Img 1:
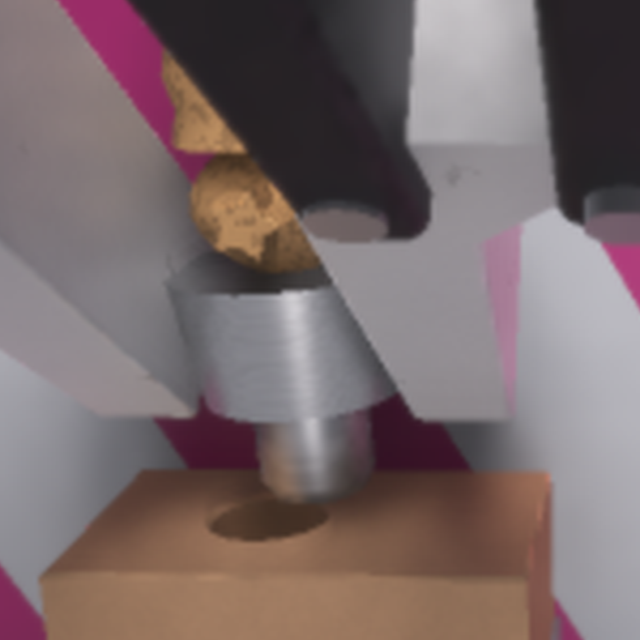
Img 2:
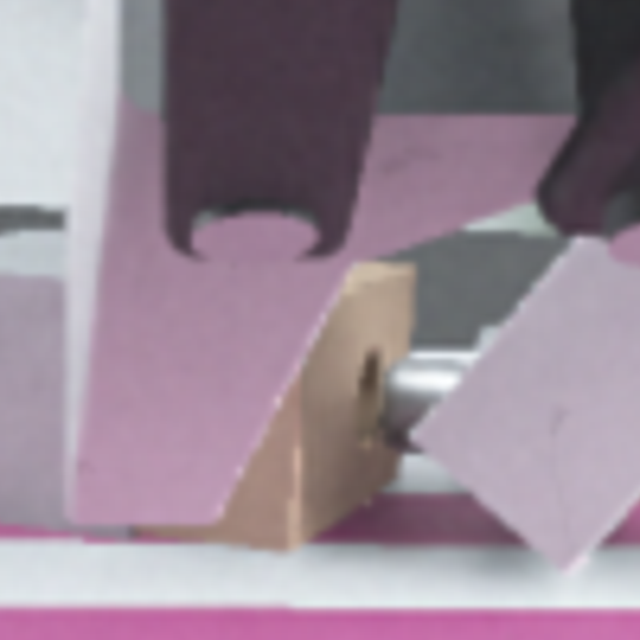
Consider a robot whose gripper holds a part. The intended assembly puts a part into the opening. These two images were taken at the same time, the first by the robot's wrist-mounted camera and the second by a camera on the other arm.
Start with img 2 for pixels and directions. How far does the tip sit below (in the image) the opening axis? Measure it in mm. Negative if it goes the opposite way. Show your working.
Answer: Tip at (387, 403), opening at (370, 397)
Gap along the axis ≈ 3.1 mm
Pushed straight in, it lands at (357, 400)
Its miss has a component of 3.8 px down in the image
Scale that way ≈ 9.81 px/mm
Offset = 3.8 / 9.81 = 0.4 mm
So: 0.4

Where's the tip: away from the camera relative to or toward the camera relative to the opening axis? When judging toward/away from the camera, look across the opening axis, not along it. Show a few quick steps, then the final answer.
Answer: Img 2: tip at (387, 403), opening at (370, 397)
Img 1: tip at (321, 486), opening at (269, 515)
Let g be the gap along the axis, d the offset away from img 2's camera, and s the offset downward in img 2
s ≈ 0.4 mm
In img 2 it looks 1.8 mm out along the axis: 0.97 g + 0.25 d = 1.8
In img 1 it looks 4.6 mm across the axis (right is positive): -0.89 d + 0.45 s = 4.6
Solving: g = 3.1 mm, d = -5.0 mm
So: Toward
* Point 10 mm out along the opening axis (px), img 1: (260, 410)
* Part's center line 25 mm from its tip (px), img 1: (283, 208)
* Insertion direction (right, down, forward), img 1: [-0.01, 0.95, 0.30]
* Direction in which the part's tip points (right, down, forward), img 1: [0.05, 0.95, 0.31]
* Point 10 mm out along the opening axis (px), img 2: (467, 407)
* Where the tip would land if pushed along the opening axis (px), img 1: (323, 518)

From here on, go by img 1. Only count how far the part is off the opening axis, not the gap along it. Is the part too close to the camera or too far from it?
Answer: Too close

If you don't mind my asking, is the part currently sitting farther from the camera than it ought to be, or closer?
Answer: closer
